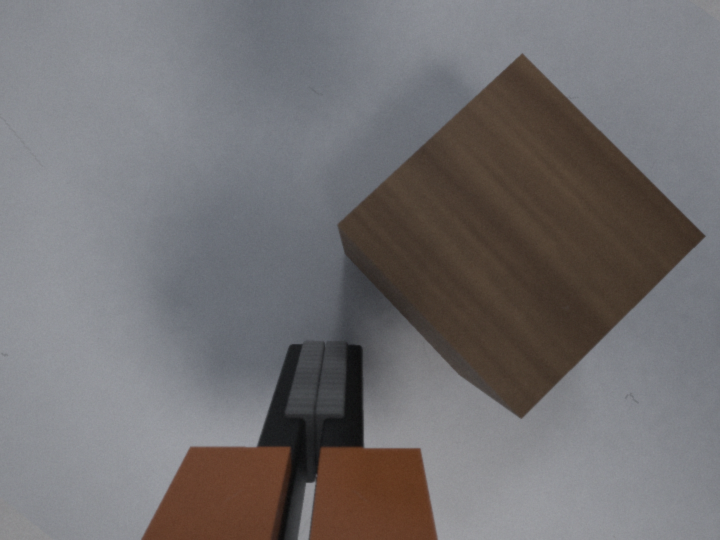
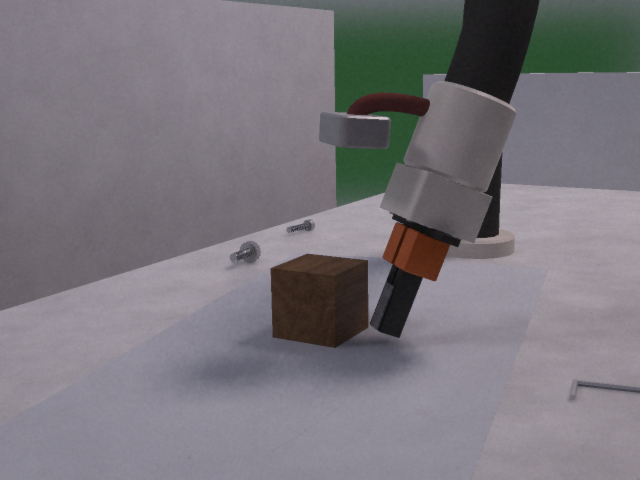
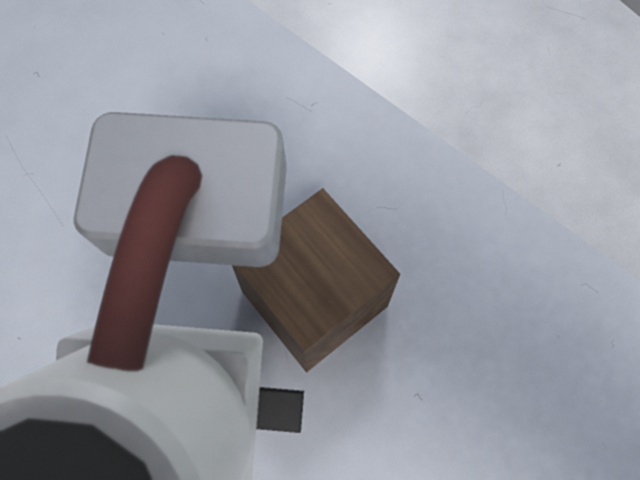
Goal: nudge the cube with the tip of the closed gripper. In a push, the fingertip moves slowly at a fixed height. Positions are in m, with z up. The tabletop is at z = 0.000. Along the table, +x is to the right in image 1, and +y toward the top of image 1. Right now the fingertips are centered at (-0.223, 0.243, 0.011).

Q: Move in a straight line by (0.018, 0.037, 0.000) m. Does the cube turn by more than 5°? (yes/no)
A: yes

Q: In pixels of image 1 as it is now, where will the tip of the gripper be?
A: (379, 255)

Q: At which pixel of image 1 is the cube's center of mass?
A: (484, 247)
